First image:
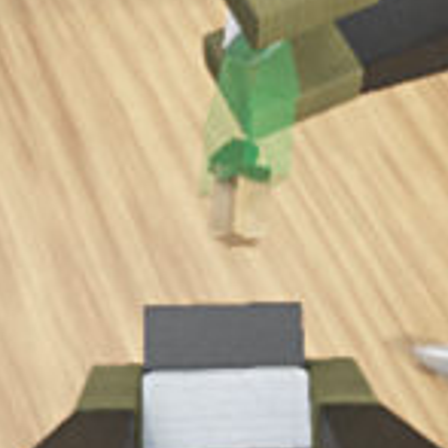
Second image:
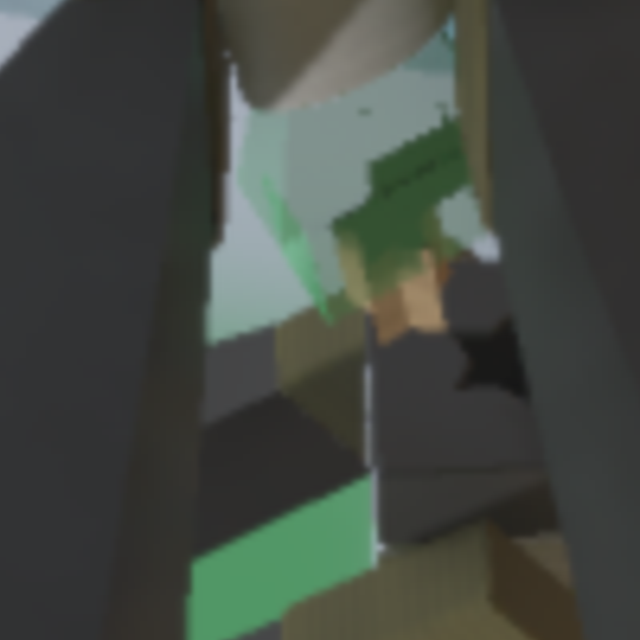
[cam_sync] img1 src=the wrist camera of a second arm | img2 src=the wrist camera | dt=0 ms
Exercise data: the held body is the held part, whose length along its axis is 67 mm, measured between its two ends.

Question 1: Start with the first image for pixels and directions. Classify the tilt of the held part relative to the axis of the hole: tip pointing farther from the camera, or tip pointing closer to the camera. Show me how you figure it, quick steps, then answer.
Tip at (238, 241)
30 mm back along its center line: (253, 68)
If it were straight, that would be at (231, 79)
The difference has a component of 12.3 px closer to the camera
At about 3.63 px/mm, that's 12.3 / 3.63 = 3.4 mm
Its tail end leans asin(3.4 / 30) = 7° that way, so its tip points farther from the camera
=> farther
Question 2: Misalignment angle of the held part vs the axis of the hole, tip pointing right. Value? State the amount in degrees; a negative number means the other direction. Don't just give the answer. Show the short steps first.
Tip at (238, 241)
30 mm back along its center line: (253, 68)
If it were straight, that would be at (231, 79)
The difference has a component of 21.7 px right
At about 6.05 px/mm, that's 21.7 / 6.05 = 3.6 mm
Its tail end leans asin(3.6 / 30) = 7° that way, so its tip points left
=> -7
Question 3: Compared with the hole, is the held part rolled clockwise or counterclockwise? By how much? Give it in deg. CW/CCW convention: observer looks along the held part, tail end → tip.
26° counterclockwise
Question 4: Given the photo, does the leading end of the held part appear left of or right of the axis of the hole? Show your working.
Tip at (238, 241), hole at (222, 331)
Gap along the axis ≈ 11.5 mm
Pushed straight in, it lands at (240, 309)
Its miss has a component of 19.2 px right
Scale that way ≈ 6.38 px/mm
Offset = 19.2 / 6.38 = 3.0 mm
=> right
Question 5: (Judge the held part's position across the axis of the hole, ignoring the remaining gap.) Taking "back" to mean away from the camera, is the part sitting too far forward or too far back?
too far forward
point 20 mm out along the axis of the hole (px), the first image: (218, 220)
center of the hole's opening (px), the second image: (504, 357)
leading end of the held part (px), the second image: (403, 302)
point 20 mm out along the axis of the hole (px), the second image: (510, 205)
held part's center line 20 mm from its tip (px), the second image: (374, 163)
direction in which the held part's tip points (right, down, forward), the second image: [0.12, 0.69, 0.72]
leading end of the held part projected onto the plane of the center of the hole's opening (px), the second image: (404, 387)
